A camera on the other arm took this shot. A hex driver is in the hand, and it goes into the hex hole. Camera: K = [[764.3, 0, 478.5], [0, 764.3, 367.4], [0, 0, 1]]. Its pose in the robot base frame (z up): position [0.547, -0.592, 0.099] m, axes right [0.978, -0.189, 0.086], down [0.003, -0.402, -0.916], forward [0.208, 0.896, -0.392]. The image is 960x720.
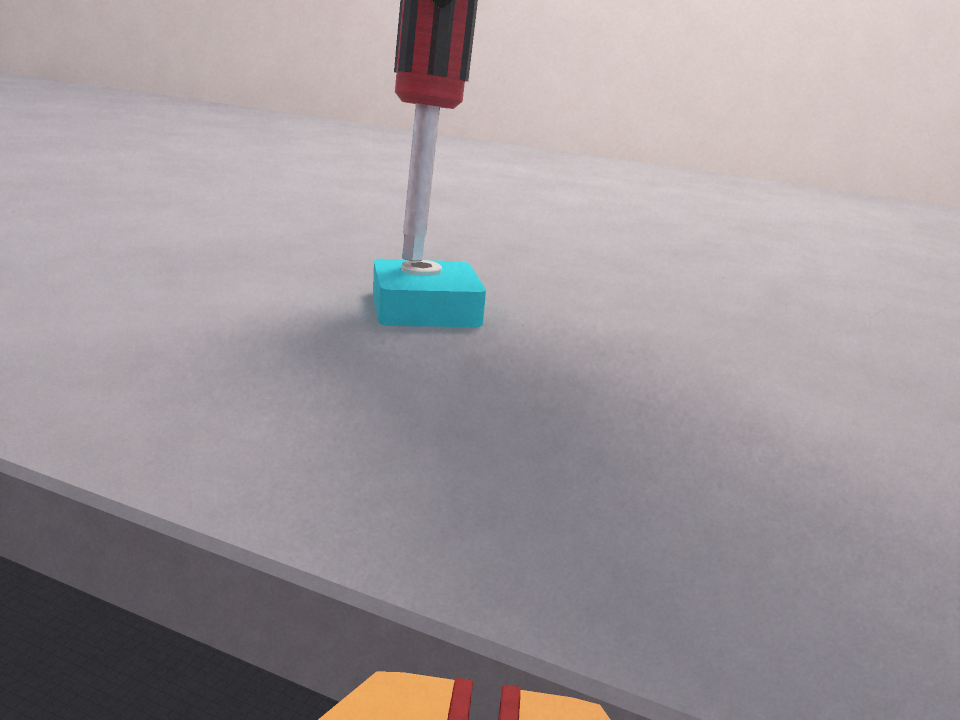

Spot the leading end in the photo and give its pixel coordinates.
[411, 259]

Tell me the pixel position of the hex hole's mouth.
[421, 265]

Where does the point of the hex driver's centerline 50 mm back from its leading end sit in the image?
[425, 128]

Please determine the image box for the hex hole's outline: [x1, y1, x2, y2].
[410, 261, 432, 268]

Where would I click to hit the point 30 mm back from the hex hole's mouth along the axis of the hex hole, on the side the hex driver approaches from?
[426, 188]

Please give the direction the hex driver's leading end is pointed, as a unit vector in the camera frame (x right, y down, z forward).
[-0.13, 0.95, 0.29]

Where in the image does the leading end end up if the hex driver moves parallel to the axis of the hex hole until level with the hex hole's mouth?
[411, 264]

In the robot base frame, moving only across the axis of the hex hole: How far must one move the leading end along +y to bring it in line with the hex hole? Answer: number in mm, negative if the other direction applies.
-1.0

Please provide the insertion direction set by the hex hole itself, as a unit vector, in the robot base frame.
[0.00, 0.00, -1.00]

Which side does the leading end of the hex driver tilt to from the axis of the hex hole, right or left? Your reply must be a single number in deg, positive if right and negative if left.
-3

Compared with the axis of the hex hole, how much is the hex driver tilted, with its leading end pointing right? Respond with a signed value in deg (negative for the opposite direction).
-3

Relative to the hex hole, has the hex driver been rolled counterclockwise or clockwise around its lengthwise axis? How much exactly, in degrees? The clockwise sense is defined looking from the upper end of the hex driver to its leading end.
clockwise, 5°

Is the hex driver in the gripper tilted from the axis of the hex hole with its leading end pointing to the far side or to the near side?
near side

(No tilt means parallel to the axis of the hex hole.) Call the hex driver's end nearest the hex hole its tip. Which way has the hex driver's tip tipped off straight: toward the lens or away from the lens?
Toward the lens, by 6°.

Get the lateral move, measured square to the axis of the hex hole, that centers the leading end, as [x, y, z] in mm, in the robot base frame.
[3.8, -1.0, 0.0]
